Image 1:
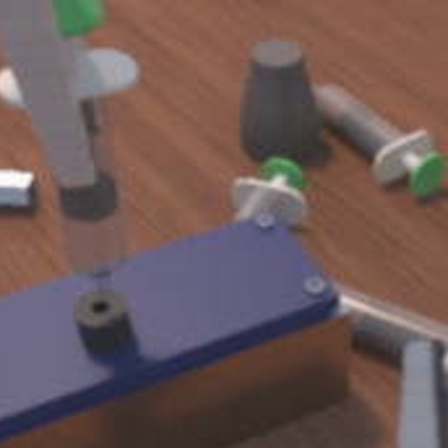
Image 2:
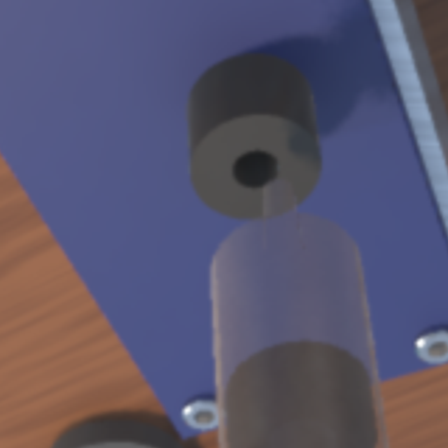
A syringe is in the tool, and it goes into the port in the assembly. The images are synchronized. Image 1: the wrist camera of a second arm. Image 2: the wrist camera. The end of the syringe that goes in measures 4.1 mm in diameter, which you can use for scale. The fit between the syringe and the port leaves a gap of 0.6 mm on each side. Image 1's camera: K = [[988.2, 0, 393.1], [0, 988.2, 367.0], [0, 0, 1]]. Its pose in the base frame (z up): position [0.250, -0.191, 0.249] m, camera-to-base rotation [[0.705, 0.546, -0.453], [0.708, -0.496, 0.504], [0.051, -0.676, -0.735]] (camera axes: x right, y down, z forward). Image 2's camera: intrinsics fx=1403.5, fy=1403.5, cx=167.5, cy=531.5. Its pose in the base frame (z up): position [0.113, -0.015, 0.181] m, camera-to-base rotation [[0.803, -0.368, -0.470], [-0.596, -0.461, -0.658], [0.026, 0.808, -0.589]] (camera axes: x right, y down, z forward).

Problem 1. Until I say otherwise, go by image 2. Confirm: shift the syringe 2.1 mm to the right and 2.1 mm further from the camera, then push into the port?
No. That move goes the wrong way. Swing the syringe's rear end 2° further from the camera, pivoting on its tip. Shift the syringe 2.1 mm to the left and 2.1 mm further from the camera. Then push it straight in.
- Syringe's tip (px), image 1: [105, 294]
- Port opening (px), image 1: [100, 307]
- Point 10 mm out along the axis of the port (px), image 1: [94, 280]
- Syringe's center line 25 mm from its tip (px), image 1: [92, 220]
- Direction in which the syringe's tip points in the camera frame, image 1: [-0.09, 0.69, 0.72]
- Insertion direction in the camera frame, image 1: [-0.05, 0.68, 0.74]
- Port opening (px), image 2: [255, 169]
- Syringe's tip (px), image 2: [277, 191]
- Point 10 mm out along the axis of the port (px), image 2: [261, 231]
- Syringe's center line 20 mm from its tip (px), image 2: [290, 321]
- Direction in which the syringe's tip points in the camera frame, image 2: [-0.01, -0.78, 0.62]
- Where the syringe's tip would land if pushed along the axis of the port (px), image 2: [273, 152]
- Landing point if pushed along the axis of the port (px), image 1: [108, 311]
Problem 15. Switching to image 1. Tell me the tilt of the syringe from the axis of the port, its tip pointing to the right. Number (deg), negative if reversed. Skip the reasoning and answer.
-2
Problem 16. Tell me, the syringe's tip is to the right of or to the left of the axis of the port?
Right
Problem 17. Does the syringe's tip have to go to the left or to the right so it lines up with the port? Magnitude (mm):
1.9 mm left
